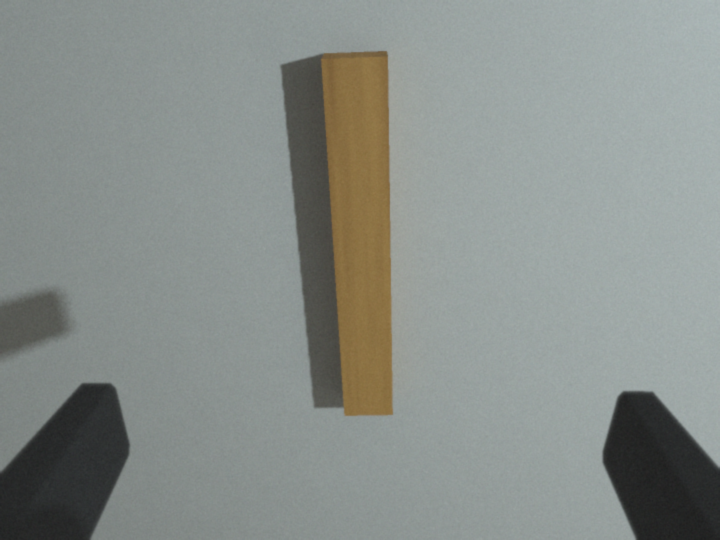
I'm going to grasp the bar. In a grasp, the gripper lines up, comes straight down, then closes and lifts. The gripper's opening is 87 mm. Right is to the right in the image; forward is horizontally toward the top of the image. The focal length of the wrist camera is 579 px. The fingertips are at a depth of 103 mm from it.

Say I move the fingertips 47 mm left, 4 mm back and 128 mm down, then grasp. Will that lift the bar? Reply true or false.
false

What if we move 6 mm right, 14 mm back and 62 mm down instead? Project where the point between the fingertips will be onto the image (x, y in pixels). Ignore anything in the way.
(388, 306)
